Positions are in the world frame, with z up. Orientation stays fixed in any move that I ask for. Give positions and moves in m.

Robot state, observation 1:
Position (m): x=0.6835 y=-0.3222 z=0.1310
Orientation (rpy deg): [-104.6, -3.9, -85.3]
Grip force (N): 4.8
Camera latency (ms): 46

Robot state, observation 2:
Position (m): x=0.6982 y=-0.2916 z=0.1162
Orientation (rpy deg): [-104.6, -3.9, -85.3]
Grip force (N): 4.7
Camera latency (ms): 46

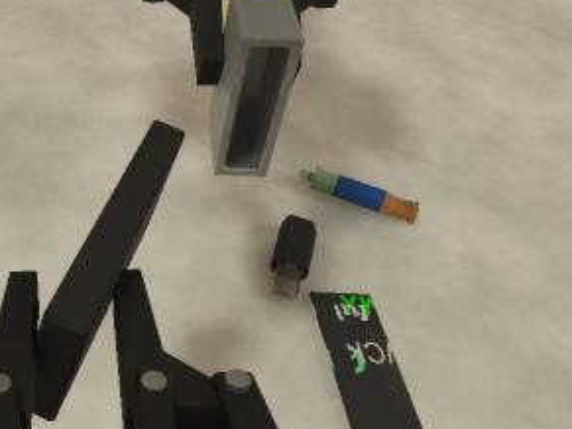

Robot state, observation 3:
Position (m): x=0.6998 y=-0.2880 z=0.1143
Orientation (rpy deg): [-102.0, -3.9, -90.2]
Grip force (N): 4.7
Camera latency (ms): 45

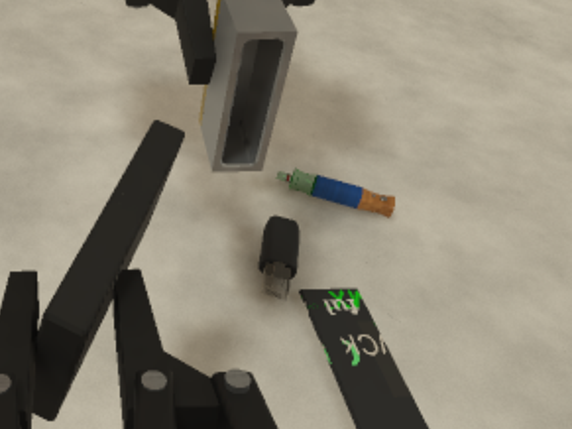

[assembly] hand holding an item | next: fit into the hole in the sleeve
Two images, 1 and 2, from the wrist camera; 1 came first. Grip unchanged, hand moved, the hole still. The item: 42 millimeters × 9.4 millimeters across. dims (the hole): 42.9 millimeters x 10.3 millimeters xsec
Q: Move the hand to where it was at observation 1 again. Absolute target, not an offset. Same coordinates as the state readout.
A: x=0.6835 y=-0.3222 z=0.1310
